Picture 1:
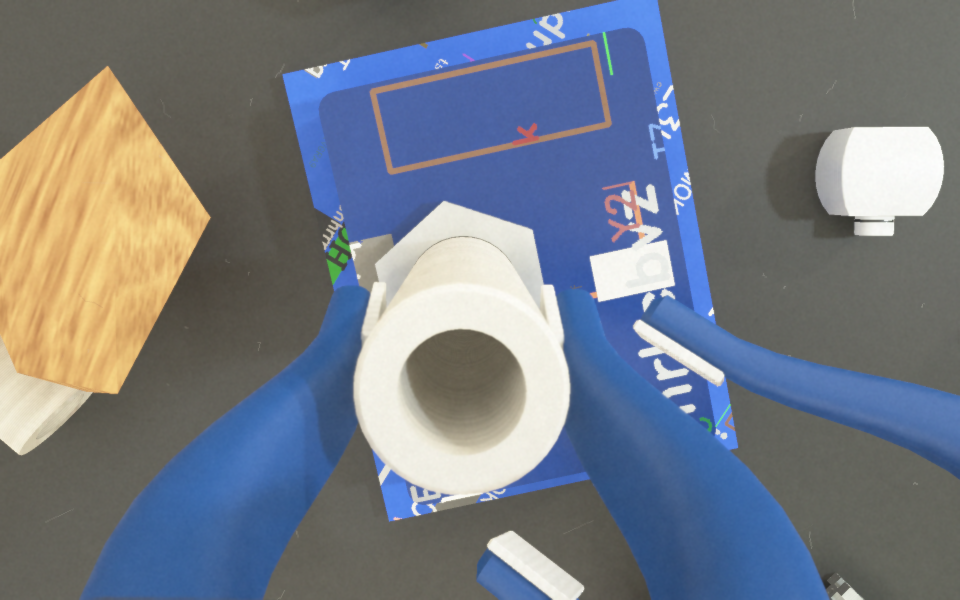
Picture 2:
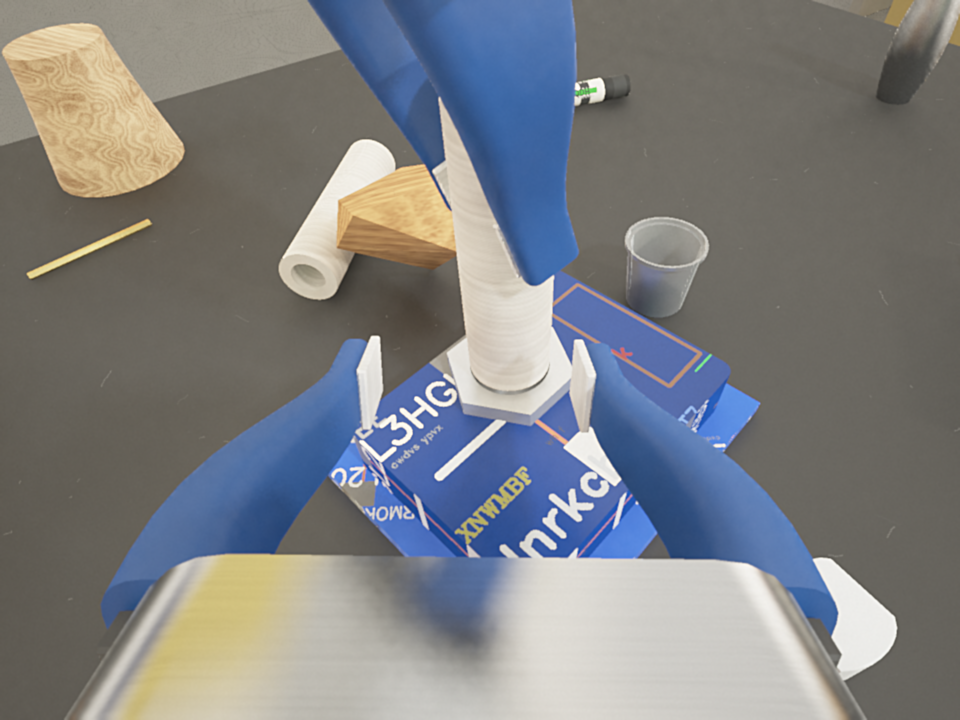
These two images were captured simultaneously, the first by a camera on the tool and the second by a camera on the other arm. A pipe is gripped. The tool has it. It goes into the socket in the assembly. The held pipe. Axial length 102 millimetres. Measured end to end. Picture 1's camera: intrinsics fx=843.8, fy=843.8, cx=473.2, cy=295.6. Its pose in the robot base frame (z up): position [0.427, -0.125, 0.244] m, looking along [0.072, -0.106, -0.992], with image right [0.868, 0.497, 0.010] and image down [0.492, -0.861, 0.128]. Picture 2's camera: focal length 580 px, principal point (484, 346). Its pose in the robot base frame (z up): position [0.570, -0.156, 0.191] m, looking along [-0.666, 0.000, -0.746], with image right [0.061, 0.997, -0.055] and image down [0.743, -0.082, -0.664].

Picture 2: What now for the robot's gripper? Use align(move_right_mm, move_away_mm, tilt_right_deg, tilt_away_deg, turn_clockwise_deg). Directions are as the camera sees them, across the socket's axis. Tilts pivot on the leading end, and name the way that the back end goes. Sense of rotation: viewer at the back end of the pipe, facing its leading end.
align(0.0, 0.0, 0, 0, 0)
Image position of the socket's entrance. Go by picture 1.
(463, 292)
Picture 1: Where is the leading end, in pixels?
(463, 293)
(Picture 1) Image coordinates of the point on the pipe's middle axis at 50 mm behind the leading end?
(462, 326)
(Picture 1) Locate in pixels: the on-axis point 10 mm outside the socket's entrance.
(463, 297)
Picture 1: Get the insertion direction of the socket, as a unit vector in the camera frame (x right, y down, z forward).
[-0.01, -0.13, 0.99]
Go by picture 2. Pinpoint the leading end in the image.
(509, 358)
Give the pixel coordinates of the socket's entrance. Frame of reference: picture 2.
(509, 362)
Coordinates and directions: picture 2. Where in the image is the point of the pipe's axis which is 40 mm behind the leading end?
(506, 271)
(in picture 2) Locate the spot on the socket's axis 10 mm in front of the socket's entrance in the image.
(509, 343)
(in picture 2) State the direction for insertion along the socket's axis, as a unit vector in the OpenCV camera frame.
[0.06, 0.66, 0.75]
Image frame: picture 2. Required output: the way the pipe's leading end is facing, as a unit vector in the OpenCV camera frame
[0.06, 0.66, 0.75]
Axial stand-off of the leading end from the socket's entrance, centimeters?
0.23 cm
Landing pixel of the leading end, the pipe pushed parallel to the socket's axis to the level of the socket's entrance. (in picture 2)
(509, 363)
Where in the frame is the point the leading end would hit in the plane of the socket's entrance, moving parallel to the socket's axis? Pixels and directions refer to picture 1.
(463, 292)
